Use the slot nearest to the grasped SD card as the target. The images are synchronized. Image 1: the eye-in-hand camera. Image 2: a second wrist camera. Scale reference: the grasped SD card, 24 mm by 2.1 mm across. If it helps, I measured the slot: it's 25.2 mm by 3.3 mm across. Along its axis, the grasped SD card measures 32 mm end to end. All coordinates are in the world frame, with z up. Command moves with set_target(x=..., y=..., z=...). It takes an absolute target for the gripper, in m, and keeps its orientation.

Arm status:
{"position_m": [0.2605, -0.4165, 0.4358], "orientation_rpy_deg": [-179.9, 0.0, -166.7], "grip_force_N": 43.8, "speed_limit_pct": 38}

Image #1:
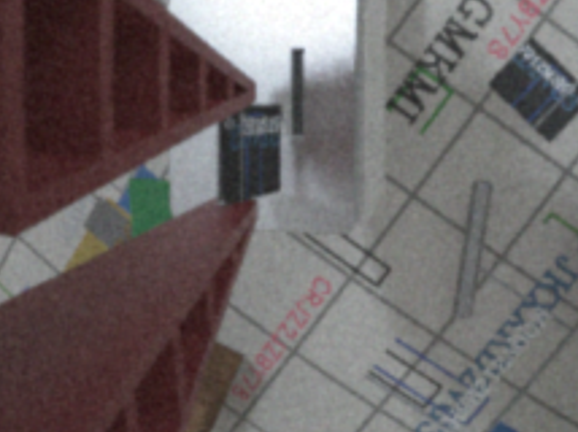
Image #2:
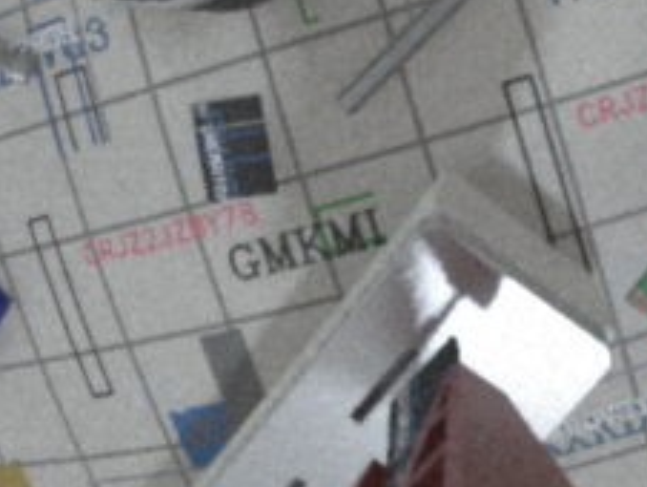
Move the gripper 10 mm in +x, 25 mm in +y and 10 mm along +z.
set_target(x=0.2705, y=-0.3915, z=0.4458)
